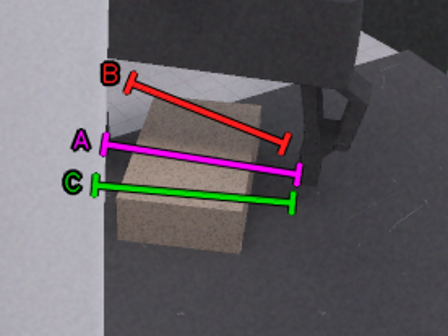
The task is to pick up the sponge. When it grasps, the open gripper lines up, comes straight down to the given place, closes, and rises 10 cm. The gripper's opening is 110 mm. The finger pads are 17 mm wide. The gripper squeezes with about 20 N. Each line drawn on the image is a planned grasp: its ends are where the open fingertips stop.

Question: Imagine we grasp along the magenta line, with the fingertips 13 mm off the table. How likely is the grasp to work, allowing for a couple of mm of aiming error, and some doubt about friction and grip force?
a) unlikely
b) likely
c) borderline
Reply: b
